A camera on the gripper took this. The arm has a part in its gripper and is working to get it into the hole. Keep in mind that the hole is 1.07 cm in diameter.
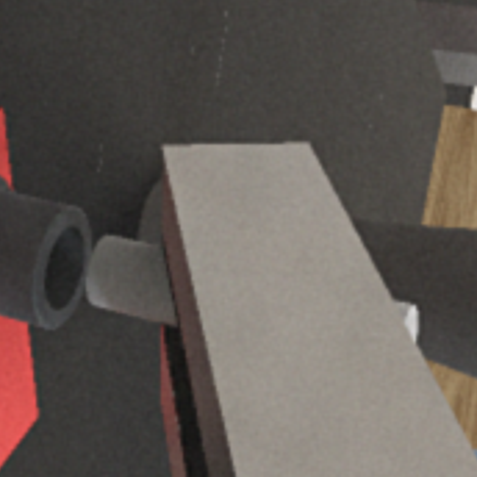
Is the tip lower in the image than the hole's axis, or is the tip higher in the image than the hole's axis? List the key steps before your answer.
Tip at [102, 270], hole at [65, 267]
Gap along the axis ≈ 4.4 mm
Pushed straight in, it lands at [71, 262]
Its miss has a component of 6.8 px up in the image
Scale that way ≈ 8.06 px/mm
Offset = 6.8 / 8.06 = 0.8 mm
So: Higher
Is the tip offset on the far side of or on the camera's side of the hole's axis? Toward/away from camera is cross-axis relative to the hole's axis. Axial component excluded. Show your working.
Tip at [102, 270], hole at [65, 267]
Gap along the axis ≈ 4.4 mm
Pushed straight in, it lands at [71, 262]
Its miss has a component of 5.0 px away from the camera
Scale that way ≈ 3.35 px/mm
Offset = 5.0 / 3.35 = 1.5 mm
So: Far side
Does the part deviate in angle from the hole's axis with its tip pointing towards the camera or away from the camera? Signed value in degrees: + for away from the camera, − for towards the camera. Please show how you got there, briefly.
If it were straight, the part would be seen about 66° from end-on
It's seen about 66° from end-on
Its back end leans 66 - 66 = 0°
So: 0
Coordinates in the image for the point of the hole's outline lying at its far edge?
[82, 272]
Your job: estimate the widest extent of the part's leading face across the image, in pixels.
72
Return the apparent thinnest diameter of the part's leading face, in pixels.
28
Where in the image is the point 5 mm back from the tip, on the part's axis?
[138, 278]
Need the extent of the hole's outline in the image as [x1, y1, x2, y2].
[44, 225, 84, 310]
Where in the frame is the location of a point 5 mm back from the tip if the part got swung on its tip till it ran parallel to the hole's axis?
[138, 278]
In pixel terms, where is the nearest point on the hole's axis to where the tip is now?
[96, 275]
